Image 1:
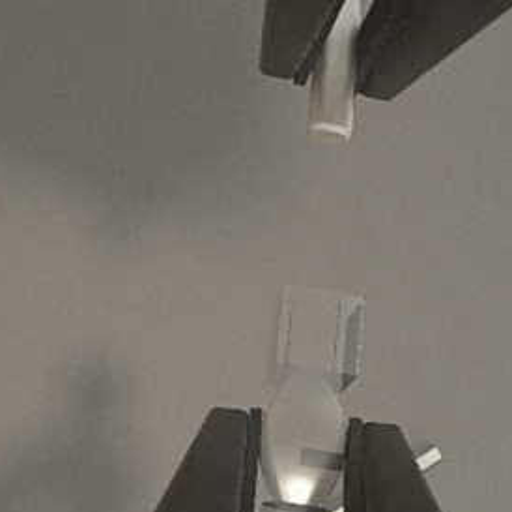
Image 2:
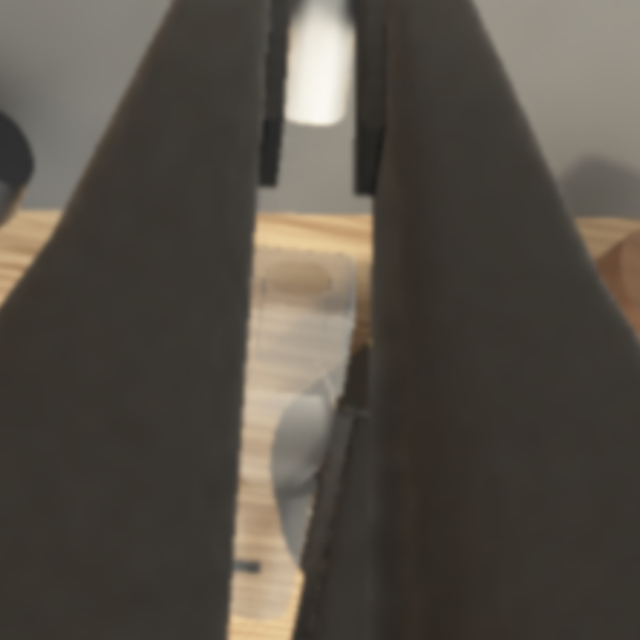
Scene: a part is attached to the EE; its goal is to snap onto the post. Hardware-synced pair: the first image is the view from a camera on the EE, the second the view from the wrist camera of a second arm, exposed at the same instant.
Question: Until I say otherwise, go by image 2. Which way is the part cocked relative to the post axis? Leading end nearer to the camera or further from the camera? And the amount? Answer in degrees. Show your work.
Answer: Leading end at [298, 277]
30 mm back along its center line: [269, 502]
If it were straight, that would be at [269, 510]
The difference has a component of 7.1 px further from the camera
At about 7.43 px/mm, that's 7.1 / 7.43 = 1.0 mm
Its rear end leans asin(1.0 / 30) = 2° that way, so its leading end points nearer to the camera
=> 2° nearer
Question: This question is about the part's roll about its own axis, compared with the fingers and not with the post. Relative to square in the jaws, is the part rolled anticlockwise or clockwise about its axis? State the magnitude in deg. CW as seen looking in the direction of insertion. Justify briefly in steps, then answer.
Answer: Across its leading end, its midline runs from [241, 272] to [355, 283]
Square in the fingers, that would run from [243, 265] to [354, 289]
So it's rolled about 10° clockwise
=> 10° clockwise
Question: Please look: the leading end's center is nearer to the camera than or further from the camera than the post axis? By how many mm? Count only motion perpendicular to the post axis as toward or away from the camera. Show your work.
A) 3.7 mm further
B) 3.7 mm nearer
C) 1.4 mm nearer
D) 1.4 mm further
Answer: Image 2: leading end at [298, 277], post at [309, 114]
Image 1: leading end at [316, 300], post at [328, 137]
Let g be the gap along the axis, d the offset away from image 2's camera, and s the offset to the right in image 2
s ≈ 0.8 mm
In image 2 it looks 14.7 mm out along the axis: 0.82 g - 0.57 d = 14.7
In image 1 it looks 19.4 mm out along the axis: 0.85 g + 0.51 d + 0.09 s = 19.4
Solving: g = 20.5 mm, d = 3.7 mm
=> A
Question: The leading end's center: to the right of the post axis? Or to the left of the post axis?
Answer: right
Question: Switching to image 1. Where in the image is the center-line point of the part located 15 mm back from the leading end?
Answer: [305, 415]
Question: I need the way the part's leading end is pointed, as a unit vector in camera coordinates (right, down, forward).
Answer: [0.09, -0.97, 0.21]
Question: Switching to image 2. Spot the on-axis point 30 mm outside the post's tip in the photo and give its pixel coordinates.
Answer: [277, 381]
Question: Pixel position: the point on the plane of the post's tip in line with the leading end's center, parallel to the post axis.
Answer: [321, 90]
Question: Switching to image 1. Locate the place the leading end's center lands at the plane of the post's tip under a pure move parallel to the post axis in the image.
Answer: [328, 152]
